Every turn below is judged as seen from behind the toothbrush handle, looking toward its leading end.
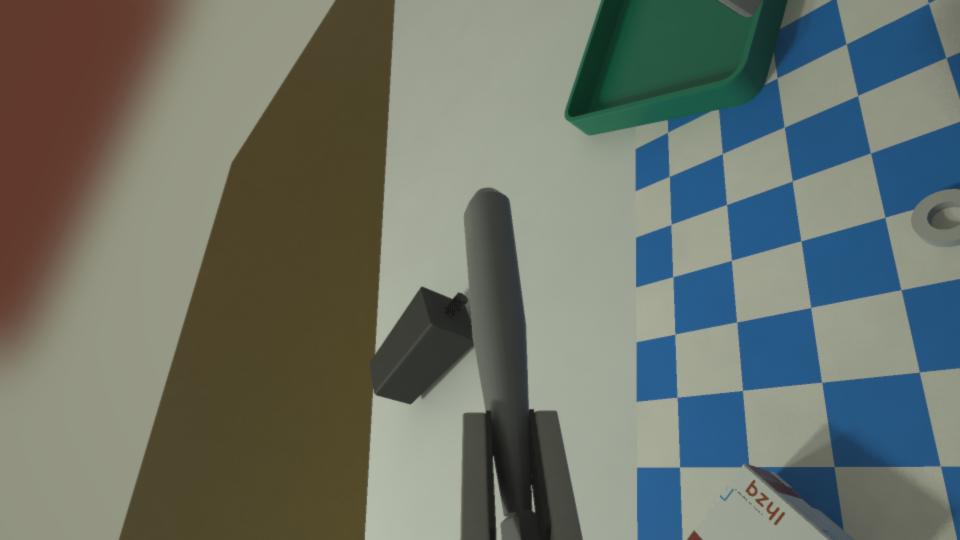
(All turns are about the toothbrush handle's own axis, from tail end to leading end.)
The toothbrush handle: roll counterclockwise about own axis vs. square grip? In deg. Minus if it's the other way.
-17
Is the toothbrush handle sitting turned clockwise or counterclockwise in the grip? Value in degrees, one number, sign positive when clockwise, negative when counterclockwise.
17
